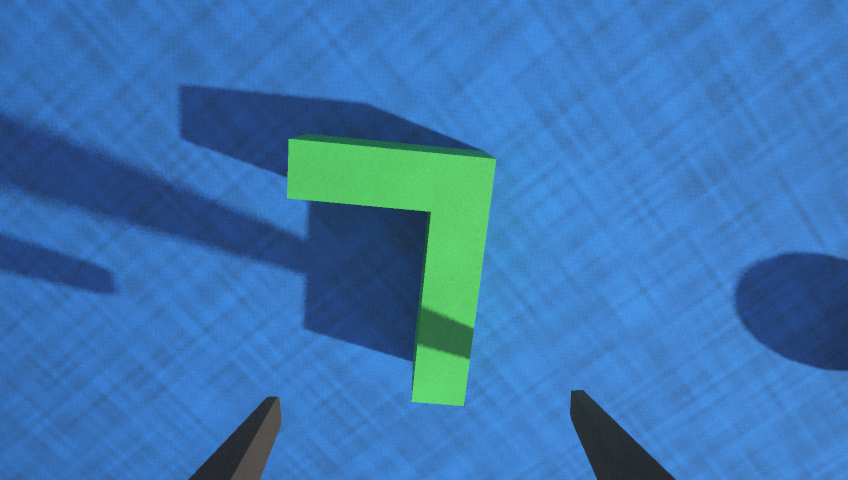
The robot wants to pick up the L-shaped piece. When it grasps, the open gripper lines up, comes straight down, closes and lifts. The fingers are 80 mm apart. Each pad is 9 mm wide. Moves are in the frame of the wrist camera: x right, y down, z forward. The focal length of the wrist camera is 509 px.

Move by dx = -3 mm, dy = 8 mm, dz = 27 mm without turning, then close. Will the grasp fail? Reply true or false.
true

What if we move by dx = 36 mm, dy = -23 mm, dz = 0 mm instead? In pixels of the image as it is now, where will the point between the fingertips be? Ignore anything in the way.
[555, 320]

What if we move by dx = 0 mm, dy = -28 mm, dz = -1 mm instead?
[425, 304]

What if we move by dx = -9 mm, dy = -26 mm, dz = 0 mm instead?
[394, 309]

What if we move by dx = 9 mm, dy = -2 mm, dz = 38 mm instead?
[452, 365]

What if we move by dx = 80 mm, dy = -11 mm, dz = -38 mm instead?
[825, 411]

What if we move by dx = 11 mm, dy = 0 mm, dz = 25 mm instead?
[458, 380]
